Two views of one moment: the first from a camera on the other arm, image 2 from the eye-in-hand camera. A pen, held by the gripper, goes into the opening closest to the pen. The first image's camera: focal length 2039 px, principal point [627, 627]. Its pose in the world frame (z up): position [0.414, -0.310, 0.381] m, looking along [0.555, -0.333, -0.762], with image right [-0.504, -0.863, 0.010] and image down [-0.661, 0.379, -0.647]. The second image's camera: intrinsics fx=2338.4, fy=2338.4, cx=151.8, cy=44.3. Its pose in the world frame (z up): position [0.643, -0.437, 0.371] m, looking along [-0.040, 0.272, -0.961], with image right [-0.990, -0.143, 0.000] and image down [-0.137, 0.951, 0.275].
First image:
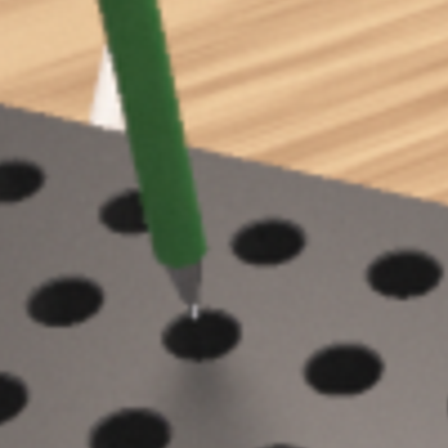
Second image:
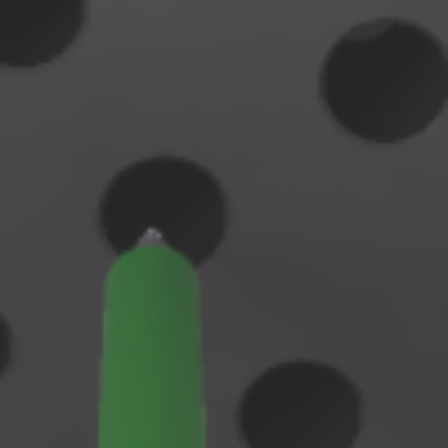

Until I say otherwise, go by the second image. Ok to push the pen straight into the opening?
Yes. It's lined up and straight, so guide it straight in.
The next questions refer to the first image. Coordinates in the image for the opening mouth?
[202, 334]
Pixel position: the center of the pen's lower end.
[194, 316]
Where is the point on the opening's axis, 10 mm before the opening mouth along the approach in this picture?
[191, 279]
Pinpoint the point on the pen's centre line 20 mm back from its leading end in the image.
[170, 203]
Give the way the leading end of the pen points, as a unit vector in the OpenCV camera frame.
[0.00, 0.64, 0.77]
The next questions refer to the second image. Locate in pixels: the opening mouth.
[164, 220]
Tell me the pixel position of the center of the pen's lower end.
[152, 233]
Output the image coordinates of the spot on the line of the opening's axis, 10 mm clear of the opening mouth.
[165, 263]
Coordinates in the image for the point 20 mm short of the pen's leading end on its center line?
[152, 330]
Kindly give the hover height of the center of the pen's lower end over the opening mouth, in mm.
2.6
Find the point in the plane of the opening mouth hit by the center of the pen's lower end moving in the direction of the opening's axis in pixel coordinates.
[152, 222]
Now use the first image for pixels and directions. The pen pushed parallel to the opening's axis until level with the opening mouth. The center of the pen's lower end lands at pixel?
[197, 331]
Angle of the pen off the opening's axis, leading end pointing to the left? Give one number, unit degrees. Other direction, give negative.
-1
